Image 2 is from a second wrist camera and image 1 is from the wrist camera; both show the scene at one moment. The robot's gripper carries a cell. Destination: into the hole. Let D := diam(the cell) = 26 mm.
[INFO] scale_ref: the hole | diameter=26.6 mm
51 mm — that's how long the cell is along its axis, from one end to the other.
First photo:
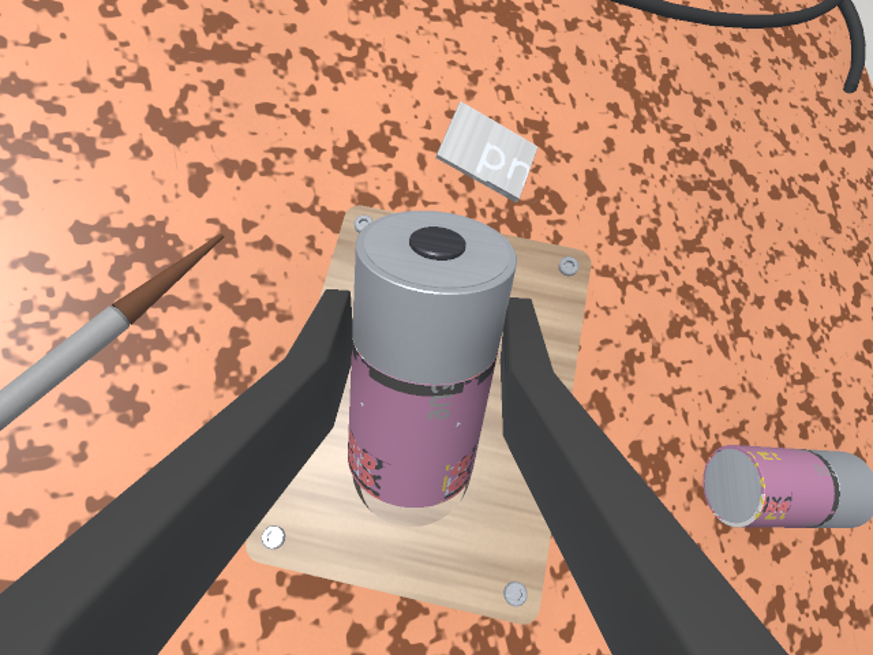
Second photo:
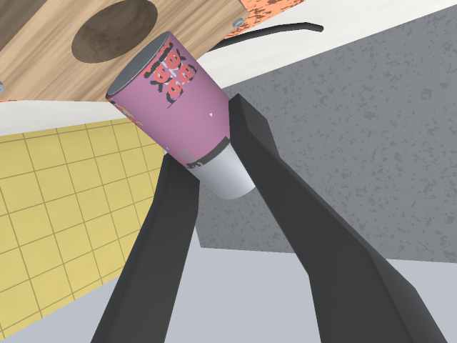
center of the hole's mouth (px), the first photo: (411, 464)
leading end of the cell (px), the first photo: (410, 457)
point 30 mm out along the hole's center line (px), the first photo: (409, 440)
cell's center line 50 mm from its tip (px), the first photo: (437, 246)
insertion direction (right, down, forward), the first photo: [-0.02, 0.34, 0.94]
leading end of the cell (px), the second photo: (136, 63)
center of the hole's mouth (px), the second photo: (116, 33)
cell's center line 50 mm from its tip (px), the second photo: (243, 169)
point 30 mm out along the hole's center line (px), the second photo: (174, 124)
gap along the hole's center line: 10 mm
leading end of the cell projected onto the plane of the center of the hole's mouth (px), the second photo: (117, 33)
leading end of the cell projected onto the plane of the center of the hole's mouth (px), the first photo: (411, 464)

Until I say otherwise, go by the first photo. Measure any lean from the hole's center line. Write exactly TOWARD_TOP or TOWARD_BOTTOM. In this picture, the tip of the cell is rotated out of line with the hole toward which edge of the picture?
TOWARD_BOTTOM

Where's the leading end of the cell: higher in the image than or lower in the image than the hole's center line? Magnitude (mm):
0 mm

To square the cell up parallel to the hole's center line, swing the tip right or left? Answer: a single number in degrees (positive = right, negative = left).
5

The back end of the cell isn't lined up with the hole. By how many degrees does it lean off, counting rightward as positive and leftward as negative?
+5°

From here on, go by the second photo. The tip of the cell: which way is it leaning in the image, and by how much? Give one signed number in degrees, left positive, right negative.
14°
